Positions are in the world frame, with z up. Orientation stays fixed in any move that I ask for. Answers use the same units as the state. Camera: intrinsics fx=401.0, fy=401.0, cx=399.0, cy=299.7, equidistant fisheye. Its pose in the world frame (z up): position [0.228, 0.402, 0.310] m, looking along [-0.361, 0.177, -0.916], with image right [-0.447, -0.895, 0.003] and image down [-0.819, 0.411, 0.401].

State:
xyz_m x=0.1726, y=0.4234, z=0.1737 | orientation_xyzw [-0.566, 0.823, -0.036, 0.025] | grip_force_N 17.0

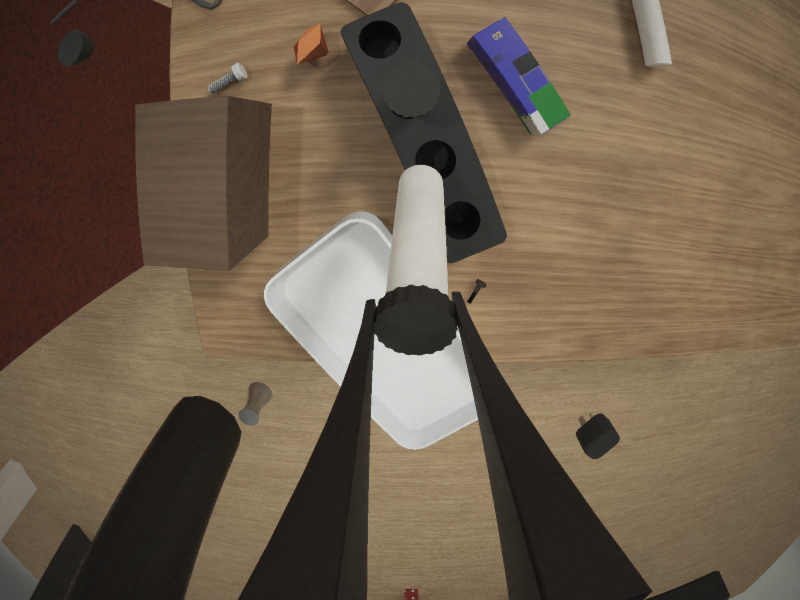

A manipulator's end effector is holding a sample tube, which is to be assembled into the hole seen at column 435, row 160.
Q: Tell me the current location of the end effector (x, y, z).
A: x=0.1726, y=0.4234, z=0.1737
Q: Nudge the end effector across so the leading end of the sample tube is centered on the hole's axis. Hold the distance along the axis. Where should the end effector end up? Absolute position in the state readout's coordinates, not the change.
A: x=0.1760, y=0.4083, z=0.1737
